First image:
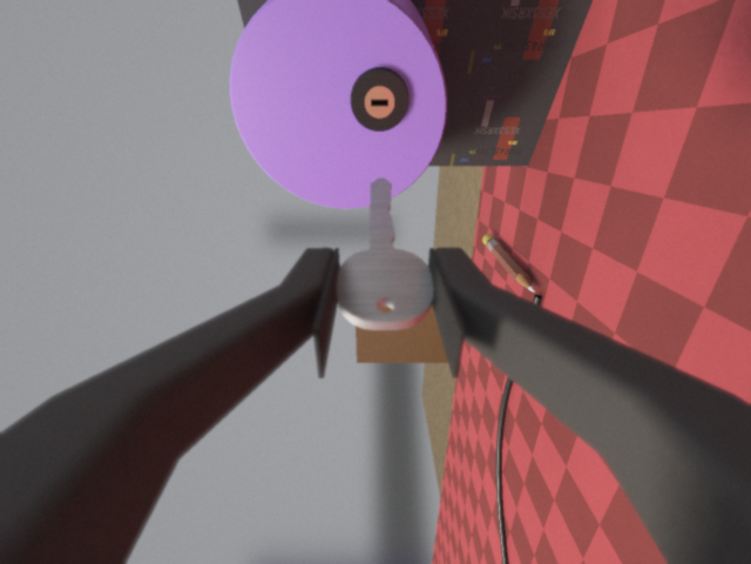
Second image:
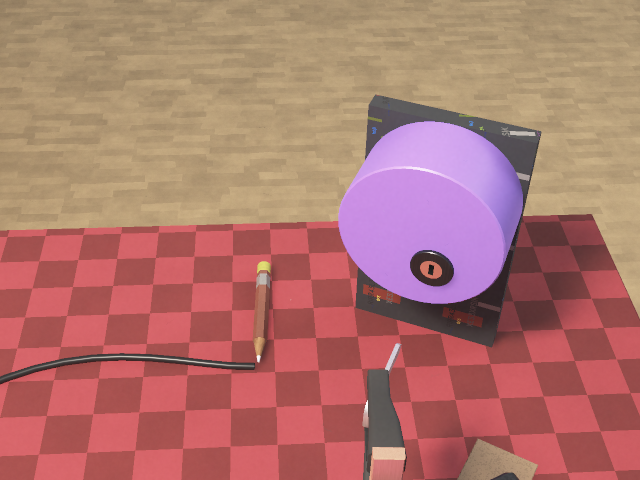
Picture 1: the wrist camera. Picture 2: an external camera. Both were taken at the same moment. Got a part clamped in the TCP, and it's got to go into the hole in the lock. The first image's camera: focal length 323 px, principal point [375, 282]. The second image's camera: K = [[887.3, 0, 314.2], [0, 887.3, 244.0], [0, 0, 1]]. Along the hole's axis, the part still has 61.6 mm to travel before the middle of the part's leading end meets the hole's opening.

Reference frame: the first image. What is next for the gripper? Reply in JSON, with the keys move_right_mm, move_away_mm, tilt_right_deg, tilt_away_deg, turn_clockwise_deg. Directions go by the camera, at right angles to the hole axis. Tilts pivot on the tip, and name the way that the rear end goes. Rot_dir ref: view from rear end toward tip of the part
{"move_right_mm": 0.0, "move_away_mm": 0.3, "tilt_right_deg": 0, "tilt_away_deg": 0, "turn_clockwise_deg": 0}
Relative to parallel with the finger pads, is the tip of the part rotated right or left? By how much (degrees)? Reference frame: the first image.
0°
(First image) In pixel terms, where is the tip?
[381, 181]
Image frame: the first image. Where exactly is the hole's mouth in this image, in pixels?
[379, 102]
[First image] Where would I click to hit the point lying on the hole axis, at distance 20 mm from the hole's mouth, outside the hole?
[380, 123]
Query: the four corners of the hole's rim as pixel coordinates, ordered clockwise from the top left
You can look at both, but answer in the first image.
[370, 99], [388, 98], [388, 106], [370, 106]
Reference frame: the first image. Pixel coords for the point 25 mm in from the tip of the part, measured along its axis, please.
[383, 235]
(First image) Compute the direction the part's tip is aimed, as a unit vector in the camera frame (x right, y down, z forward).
[0.00, -0.76, 0.65]
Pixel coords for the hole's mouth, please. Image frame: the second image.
[431, 269]
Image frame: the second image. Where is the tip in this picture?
[399, 344]
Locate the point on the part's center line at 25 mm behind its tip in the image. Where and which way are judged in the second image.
[384, 379]
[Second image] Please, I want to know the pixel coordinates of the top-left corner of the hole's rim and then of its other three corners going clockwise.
[429, 264], [434, 265], [432, 275], [427, 274]
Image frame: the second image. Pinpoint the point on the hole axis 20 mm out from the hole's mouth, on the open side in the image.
[421, 292]
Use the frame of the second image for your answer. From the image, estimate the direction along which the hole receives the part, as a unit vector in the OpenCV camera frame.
[0.37, -0.62, 0.70]
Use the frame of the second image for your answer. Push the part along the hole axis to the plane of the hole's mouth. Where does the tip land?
[431, 270]
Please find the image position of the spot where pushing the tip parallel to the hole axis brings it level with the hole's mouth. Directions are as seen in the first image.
[379, 101]
